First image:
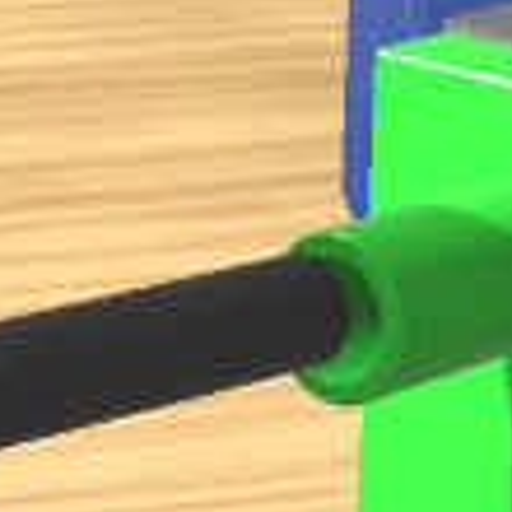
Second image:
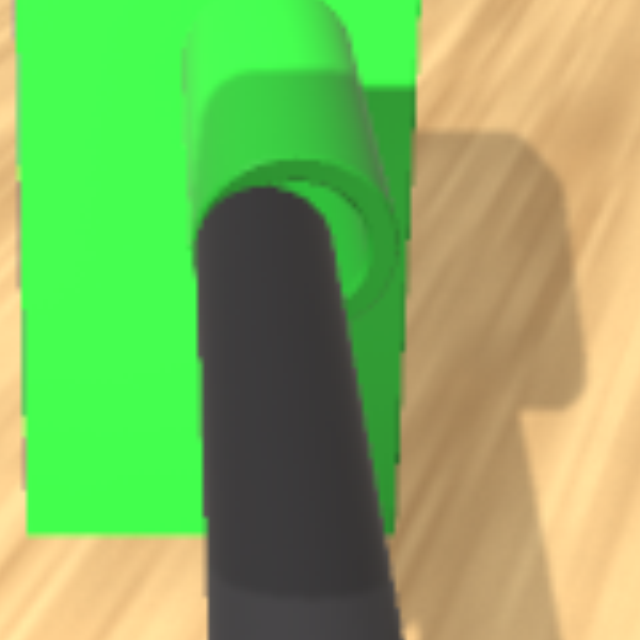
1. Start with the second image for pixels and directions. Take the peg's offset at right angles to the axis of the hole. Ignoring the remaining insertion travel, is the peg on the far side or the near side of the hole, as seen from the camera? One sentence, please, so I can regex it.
It is on the near side.

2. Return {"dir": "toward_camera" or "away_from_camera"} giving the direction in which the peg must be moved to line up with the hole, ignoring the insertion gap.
{"dir": "away_from_camera"}

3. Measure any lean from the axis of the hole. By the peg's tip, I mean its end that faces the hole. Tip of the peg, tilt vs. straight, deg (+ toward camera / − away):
-2°

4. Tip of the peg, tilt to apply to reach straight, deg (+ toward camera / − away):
2°

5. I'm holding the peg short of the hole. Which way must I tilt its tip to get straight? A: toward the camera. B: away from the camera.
A

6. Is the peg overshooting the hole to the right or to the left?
left
